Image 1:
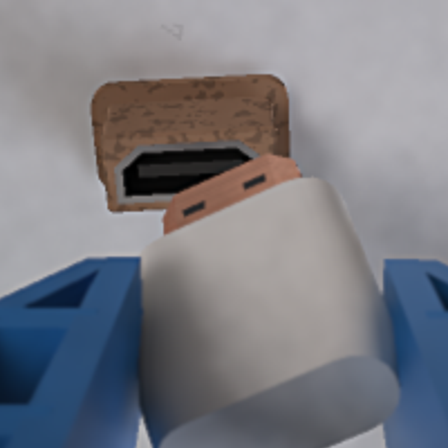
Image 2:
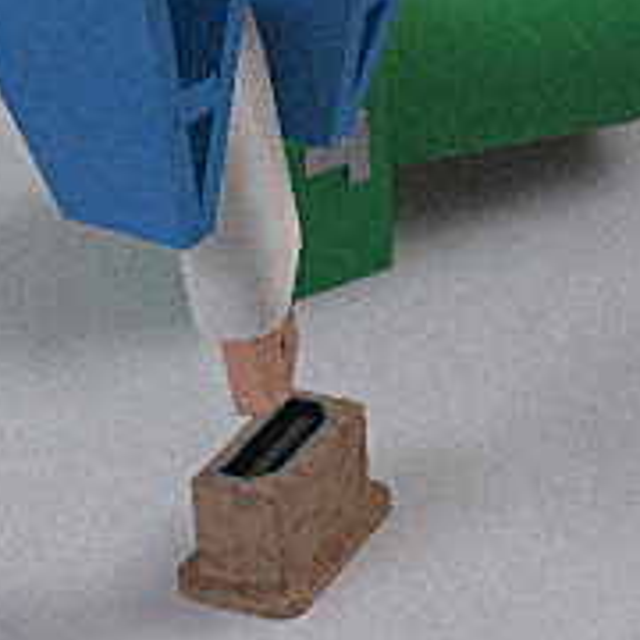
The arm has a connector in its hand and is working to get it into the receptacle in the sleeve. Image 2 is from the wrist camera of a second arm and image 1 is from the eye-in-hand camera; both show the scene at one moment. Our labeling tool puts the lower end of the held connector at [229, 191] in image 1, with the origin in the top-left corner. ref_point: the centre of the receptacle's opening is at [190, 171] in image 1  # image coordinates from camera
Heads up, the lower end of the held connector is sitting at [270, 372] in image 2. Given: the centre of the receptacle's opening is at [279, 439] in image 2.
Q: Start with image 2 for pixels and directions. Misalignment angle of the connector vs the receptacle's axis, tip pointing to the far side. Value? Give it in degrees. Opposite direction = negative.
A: 1
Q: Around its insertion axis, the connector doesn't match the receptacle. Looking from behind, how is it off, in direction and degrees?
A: Counter-clockwise by 22°
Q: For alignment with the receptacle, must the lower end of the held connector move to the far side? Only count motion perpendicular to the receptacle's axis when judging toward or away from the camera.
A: Yes
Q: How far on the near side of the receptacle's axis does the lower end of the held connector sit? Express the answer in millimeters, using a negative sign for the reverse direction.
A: 4.4
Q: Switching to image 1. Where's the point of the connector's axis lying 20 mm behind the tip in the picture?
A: [255, 315]
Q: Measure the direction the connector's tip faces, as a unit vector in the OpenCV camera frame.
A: [-0.13, -0.48, 0.87]
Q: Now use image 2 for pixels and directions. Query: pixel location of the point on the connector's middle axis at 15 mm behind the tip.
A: [237, 223]
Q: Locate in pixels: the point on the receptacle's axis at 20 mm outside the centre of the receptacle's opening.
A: [264, 243]
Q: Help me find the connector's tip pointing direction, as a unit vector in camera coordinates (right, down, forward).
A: [0.15, 0.81, 0.57]
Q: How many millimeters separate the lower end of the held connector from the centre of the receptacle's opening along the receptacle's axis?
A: 9.5 mm
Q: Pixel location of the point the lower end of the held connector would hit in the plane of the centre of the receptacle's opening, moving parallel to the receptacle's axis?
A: [276, 464]
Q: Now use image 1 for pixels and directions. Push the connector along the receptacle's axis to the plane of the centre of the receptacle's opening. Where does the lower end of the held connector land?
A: [227, 153]
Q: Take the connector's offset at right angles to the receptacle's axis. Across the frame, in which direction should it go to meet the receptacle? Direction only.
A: left
